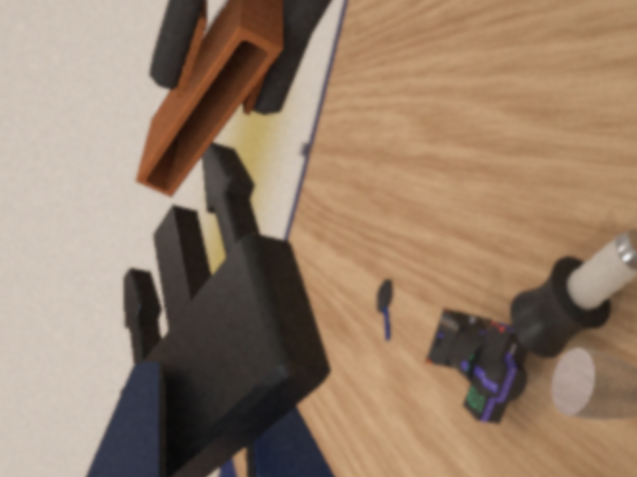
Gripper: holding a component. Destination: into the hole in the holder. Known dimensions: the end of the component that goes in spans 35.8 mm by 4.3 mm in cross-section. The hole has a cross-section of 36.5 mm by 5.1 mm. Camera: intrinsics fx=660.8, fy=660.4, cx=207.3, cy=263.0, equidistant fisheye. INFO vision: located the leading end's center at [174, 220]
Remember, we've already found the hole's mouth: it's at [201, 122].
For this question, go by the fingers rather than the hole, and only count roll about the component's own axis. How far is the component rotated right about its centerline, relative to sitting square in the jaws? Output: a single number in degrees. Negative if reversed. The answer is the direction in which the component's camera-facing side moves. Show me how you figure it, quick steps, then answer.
Across its leading end, its midline runs from [161, 217] to [186, 222]
Square in the fingers, that would run from [160, 221] to [188, 218]
So it's rolled about 26° right
Answer: 26
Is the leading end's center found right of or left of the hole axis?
Left
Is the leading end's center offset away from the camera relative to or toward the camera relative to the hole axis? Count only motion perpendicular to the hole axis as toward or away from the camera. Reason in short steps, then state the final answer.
Leading end at [174, 220], hole at [201, 122]
Gap along the axis ≈ 20.6 mm
Pushed straight in, it lands at [189, 136]
Its miss has a component of 16.0 px away from the camera
Scale that way ≈ 4.47 px/mm
Offset = 16.0 / 4.47 = 3.6 mm
Answer: Away
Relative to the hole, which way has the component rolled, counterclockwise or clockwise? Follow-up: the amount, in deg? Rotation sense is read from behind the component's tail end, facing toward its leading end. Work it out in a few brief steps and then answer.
Across its leading end, its midline runs from [161, 217] to [186, 222]
Matched to the hole, that would run from [161, 217] to [186, 222]
So it's rolled about 0°
Answer: 0 degrees
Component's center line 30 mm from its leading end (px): [207, 393]
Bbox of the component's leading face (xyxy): [121, 141, 237, 283]
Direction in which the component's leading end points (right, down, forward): [-0.17, -0.77, 0.61]
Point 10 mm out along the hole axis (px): [195, 159]
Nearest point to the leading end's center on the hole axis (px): [187, 205]
